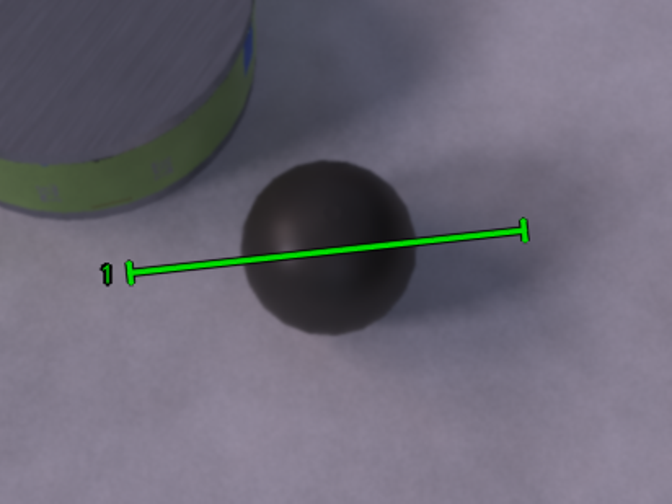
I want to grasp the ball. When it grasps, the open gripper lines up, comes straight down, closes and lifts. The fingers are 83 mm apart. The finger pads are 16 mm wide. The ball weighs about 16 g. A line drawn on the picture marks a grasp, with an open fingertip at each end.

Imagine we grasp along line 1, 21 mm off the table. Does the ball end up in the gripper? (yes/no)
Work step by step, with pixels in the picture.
Open fingertips: (130, 272) and (524, 230)
Way in: clear.
The fingers overlap it by 16 mm from their tips.
Width at the pads: 35 mm
Once gripped, the pads press on it about 10° from head-on.
Weight: about 16 g
Center of mass: (328, 247), 2 mm horizontally from the middle of where it's gripped
The pads can hold that.
Answer: yes
